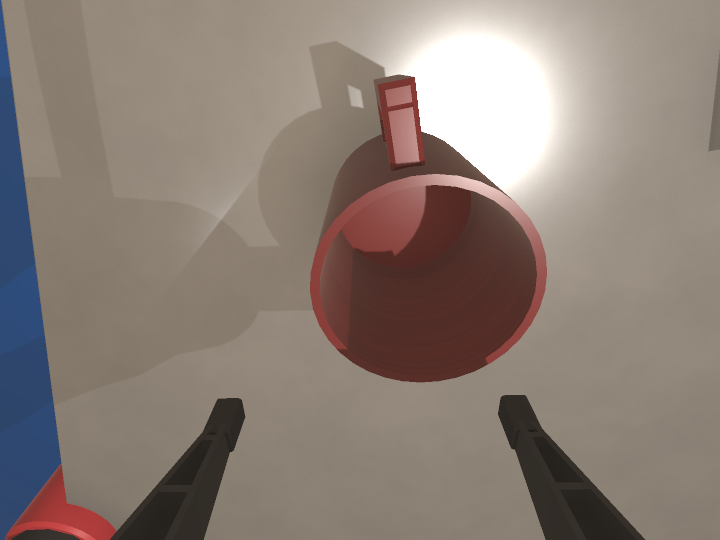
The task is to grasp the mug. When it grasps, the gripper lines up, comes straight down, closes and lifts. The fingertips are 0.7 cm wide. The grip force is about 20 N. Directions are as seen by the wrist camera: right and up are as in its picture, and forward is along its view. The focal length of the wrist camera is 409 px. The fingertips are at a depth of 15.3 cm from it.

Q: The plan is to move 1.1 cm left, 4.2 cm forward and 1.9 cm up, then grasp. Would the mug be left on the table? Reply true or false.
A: true
